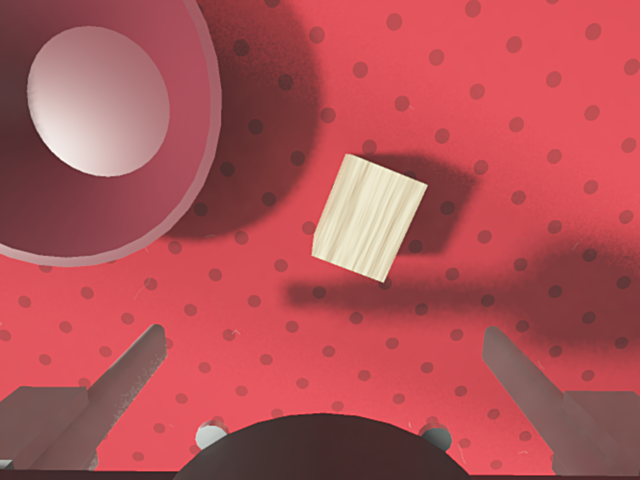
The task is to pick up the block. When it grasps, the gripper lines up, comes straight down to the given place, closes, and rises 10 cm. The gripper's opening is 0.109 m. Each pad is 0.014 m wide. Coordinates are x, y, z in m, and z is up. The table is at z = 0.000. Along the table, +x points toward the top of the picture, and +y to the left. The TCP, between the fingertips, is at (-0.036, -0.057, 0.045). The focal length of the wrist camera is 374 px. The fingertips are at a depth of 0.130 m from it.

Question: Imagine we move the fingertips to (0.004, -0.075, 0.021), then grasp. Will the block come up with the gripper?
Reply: Yes
